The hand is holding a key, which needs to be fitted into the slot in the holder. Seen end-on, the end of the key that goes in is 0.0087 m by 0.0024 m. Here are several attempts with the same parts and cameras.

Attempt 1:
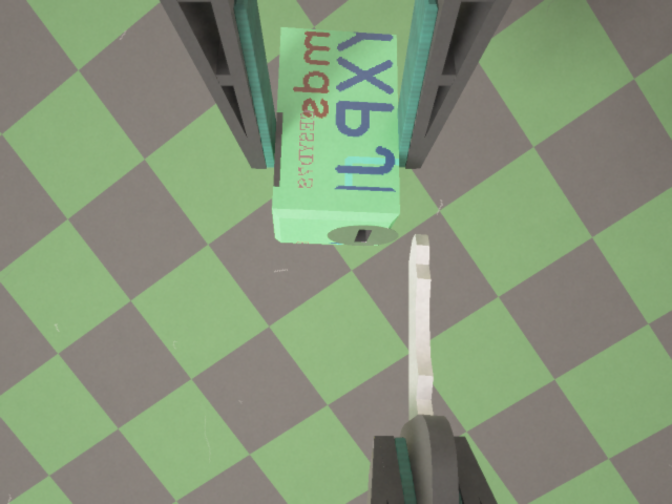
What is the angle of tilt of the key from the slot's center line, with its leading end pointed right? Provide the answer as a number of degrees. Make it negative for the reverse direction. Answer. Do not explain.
2

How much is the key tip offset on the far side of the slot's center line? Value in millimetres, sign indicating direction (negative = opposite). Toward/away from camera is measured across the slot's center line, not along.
-6.0

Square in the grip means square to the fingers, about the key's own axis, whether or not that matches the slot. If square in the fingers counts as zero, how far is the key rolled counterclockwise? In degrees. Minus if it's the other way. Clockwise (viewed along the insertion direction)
0

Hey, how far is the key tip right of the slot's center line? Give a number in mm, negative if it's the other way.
11.2

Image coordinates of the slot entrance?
[362, 235]

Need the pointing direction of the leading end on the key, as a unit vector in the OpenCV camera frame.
[0.06, -0.90, 0.44]

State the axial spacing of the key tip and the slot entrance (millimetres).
2.3 mm

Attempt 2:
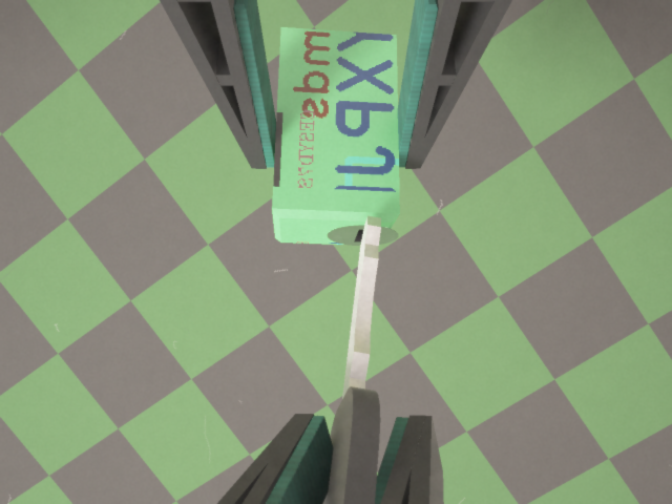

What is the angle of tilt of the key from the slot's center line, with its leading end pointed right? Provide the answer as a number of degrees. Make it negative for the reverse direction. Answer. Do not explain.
5

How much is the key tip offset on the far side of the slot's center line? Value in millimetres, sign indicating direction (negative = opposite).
-11.7

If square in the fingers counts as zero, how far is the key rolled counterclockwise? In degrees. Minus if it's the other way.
-29

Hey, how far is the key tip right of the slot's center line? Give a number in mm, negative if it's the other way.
2.0

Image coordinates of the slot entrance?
[362, 235]

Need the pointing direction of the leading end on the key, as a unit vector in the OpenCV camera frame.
[0.12, -0.83, 0.54]

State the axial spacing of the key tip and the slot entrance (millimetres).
0.7 mm

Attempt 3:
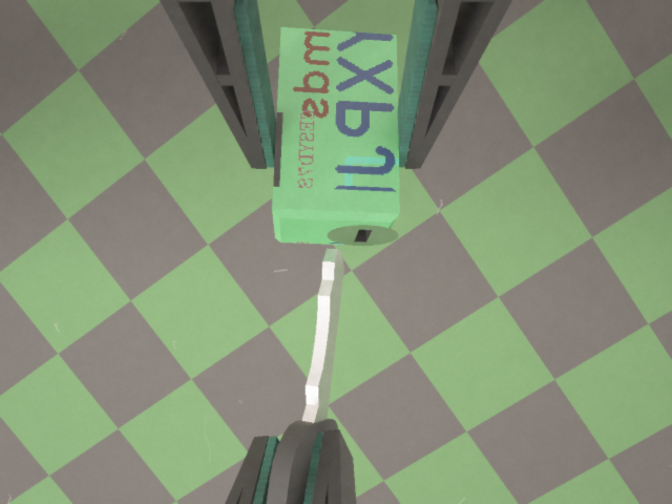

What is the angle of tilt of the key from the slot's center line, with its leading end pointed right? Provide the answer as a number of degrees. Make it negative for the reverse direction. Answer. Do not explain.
6

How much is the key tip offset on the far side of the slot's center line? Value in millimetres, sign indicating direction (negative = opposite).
0.3

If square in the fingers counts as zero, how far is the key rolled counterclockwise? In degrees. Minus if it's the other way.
1

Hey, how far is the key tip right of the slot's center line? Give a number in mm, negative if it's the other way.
-5.8

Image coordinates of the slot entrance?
[362, 235]

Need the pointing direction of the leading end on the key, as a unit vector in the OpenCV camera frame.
[0.12, -0.98, 0.18]

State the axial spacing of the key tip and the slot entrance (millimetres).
3.0 mm

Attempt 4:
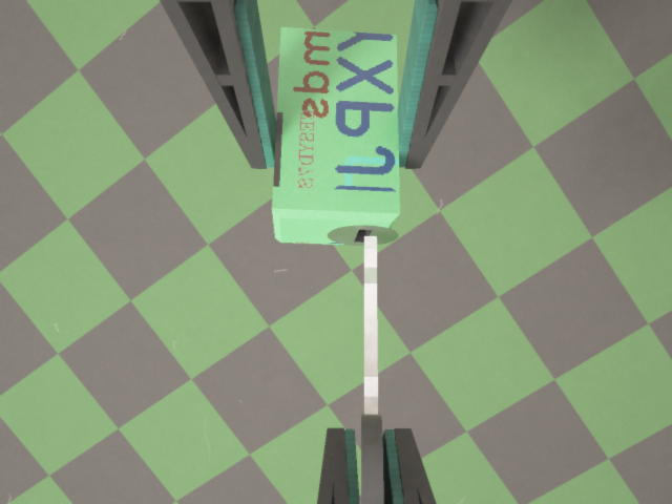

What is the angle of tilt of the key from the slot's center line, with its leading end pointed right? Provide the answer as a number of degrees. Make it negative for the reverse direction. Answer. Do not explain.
0

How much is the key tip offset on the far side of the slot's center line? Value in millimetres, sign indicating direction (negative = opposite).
-2.3

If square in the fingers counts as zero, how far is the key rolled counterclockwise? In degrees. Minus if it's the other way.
8

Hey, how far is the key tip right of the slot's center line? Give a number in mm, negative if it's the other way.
1.6

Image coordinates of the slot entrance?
[362, 235]

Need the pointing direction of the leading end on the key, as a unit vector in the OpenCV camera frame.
[0.01, -0.97, 0.26]

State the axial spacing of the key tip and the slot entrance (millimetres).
1.2 mm

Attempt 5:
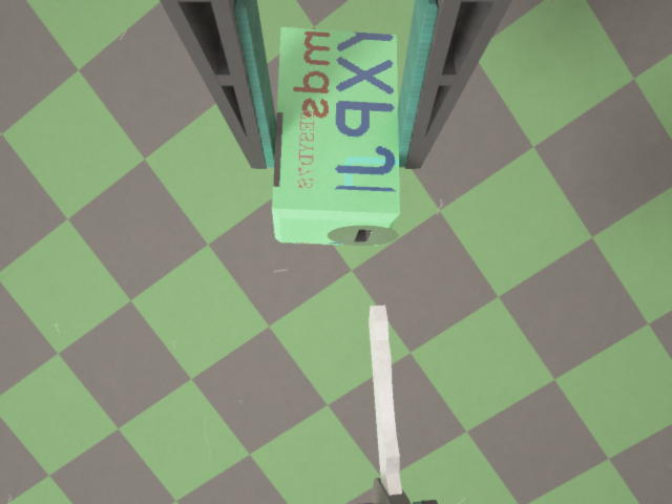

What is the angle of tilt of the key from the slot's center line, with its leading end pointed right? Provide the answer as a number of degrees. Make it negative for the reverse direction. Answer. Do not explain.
-4

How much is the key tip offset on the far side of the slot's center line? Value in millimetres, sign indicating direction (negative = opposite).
-3.0

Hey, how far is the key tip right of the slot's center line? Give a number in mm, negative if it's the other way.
2.9

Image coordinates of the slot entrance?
[362, 235]

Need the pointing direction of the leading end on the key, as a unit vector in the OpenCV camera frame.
[-0.07, -0.99, 0.11]

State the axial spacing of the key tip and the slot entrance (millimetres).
14.9 mm

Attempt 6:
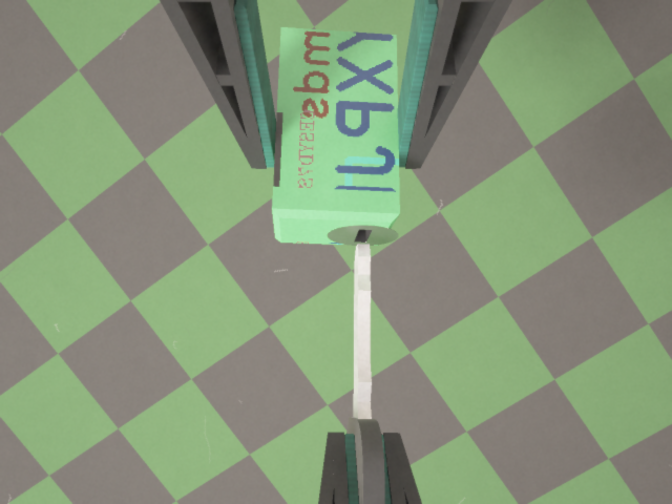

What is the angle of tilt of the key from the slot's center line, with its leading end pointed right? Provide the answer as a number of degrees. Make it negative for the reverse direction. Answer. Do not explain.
0

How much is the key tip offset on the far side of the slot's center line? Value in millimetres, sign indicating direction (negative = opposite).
0.0

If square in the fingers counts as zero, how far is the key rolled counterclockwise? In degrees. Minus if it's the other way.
0

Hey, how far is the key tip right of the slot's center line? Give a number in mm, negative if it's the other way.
0.0

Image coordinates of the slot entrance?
[362, 235]

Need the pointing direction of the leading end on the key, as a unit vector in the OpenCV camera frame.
[0.01, -0.97, 0.26]

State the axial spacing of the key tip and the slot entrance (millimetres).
2.1 mm

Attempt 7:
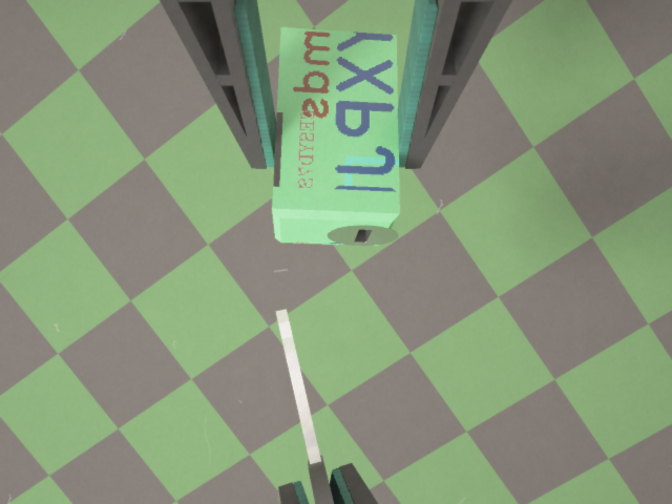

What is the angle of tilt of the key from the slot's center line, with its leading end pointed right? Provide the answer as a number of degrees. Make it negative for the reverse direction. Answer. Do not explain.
-15

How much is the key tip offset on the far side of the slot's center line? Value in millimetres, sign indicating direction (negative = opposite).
18.5

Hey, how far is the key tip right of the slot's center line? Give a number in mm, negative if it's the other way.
-17.3

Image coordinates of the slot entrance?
[362, 235]

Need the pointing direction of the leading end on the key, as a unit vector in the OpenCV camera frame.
[-0.25, -0.94, 0.22]

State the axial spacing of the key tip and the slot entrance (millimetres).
13.0 mm

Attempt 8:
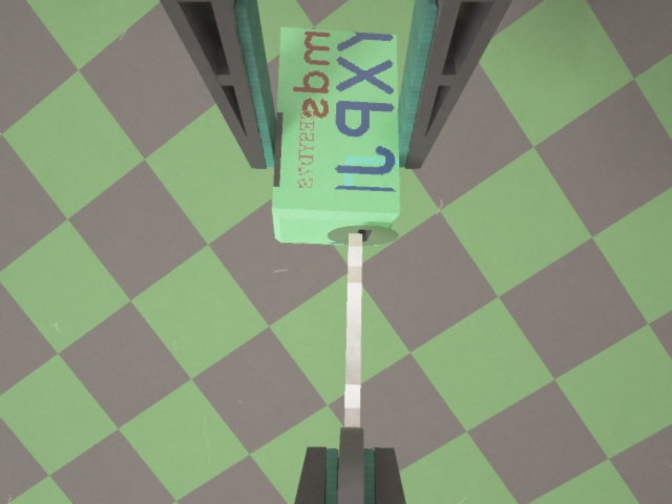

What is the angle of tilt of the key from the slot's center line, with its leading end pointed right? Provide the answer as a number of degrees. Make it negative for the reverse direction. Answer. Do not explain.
1

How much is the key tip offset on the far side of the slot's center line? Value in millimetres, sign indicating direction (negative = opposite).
-10.2

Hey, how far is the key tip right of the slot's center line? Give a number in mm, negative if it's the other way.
-1.4

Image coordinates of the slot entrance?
[362, 235]

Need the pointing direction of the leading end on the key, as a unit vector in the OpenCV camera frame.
[0.03, -0.94, 0.35]

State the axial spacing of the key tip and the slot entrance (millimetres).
3.2 mm
